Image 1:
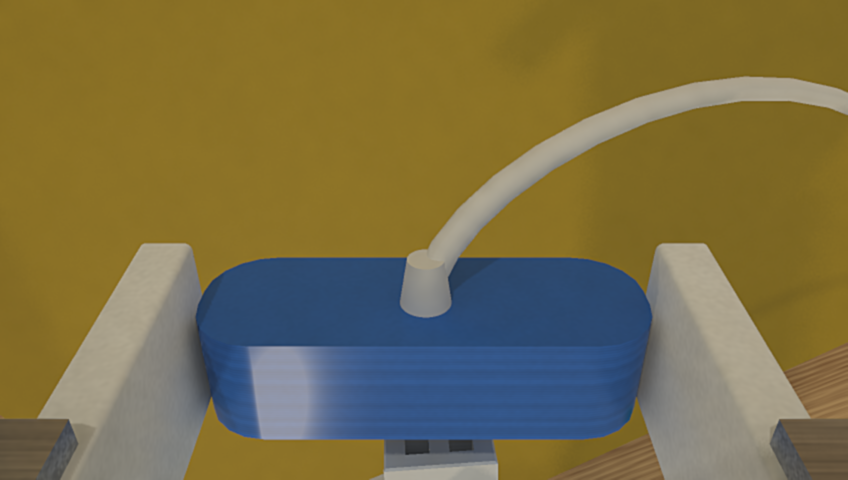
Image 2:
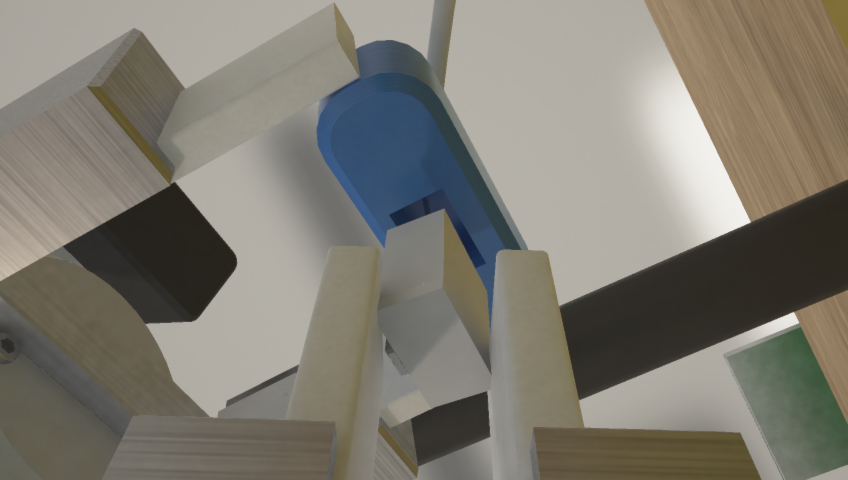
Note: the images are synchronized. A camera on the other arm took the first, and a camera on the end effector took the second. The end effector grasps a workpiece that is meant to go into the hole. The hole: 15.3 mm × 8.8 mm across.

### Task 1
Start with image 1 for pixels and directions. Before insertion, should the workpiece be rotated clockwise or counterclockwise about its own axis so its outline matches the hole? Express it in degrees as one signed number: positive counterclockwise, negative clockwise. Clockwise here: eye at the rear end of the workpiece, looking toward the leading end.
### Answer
2
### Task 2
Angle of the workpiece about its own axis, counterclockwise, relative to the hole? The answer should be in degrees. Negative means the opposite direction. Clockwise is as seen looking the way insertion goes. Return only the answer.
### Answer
-2
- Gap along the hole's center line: 7.7 mm
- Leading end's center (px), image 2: (438, 260)
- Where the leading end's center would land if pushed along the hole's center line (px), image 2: (432, 231)
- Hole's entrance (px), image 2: (438, 239)
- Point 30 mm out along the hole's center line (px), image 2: (466, 381)
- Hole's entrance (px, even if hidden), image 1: (425, 401)
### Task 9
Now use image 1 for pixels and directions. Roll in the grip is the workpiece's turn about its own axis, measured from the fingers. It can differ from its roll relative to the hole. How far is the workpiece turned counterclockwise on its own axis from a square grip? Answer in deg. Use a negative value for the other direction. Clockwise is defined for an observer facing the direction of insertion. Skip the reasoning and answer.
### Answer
25
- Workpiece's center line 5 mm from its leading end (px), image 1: (440, 472)
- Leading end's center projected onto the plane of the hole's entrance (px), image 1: (439, 402)
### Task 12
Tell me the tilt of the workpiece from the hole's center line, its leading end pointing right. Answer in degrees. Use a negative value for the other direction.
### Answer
-3
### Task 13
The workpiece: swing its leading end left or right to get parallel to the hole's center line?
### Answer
Right
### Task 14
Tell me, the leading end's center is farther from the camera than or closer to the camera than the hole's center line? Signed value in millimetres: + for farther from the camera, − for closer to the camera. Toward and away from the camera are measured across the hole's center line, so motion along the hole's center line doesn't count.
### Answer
-0.1
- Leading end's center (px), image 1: (438, 444)
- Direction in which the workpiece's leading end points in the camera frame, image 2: [0.03, -0.54, 0.84]
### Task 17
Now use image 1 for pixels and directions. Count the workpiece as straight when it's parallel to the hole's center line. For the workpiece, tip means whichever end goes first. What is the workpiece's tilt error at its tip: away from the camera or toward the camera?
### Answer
The tip is off by 6° away from the camera.
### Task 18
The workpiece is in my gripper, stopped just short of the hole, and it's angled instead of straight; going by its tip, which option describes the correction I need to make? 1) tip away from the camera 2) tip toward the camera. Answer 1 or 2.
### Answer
2
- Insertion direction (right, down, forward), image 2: [-0.09, -0.54, 0.84]
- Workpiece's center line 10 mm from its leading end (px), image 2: (437, 304)
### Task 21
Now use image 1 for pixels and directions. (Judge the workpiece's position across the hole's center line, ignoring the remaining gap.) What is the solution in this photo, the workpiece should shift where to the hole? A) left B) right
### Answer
A
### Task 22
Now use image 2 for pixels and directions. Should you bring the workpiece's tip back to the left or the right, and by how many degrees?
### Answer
The left, 7°
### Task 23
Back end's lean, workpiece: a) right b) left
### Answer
b
